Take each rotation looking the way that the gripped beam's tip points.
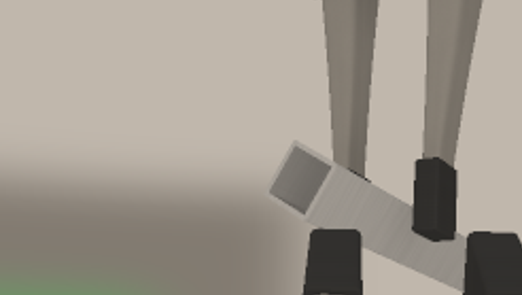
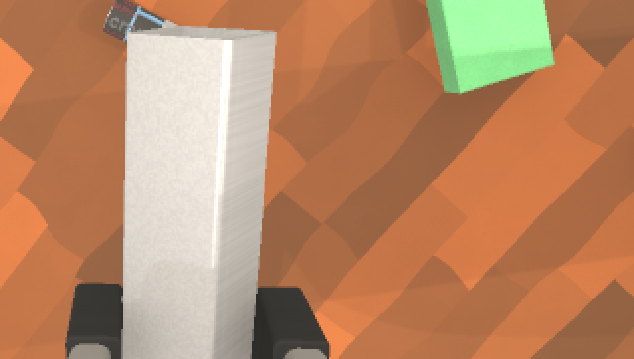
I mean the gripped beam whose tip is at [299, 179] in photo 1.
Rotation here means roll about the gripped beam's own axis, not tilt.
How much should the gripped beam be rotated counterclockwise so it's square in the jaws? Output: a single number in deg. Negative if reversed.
-31

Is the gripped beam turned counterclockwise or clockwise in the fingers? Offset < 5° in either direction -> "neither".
counterclockwise
